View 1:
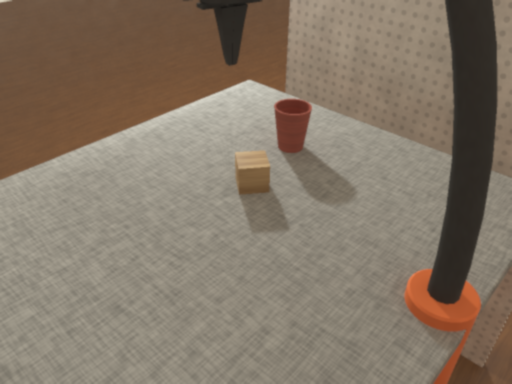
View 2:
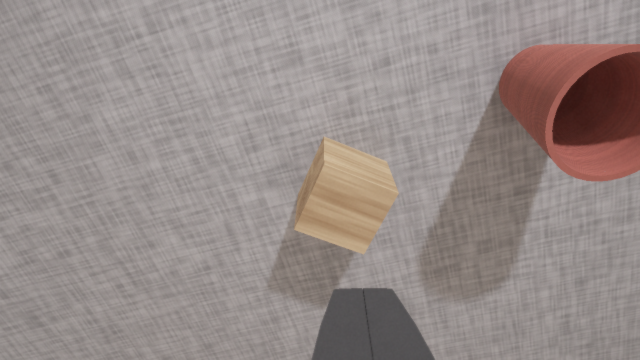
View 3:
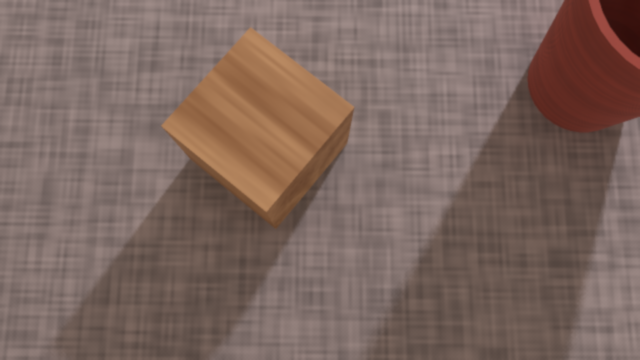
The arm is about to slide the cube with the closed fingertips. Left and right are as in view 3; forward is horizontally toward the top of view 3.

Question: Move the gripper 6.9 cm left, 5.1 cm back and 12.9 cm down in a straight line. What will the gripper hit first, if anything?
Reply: Nothing
